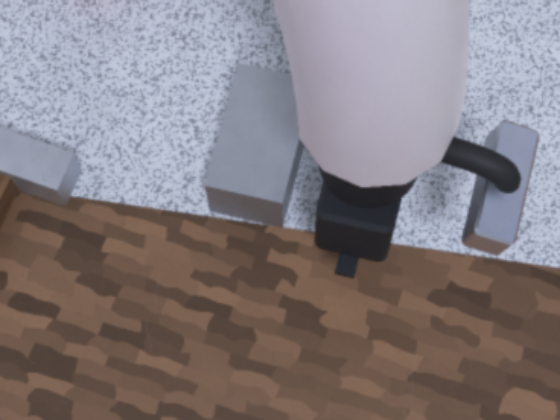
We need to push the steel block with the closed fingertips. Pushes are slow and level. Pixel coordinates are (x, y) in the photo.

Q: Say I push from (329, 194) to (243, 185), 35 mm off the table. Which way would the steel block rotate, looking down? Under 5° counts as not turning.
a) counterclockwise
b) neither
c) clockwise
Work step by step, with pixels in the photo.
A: In the photo, it goes mostly left.
The center of mass is at (261, 146). Projected to the push's height, it's at (260, 137).
The push's line passes below the center of mass.
Pushing left, below the center of mass, turns it clockwise.
Answer: c
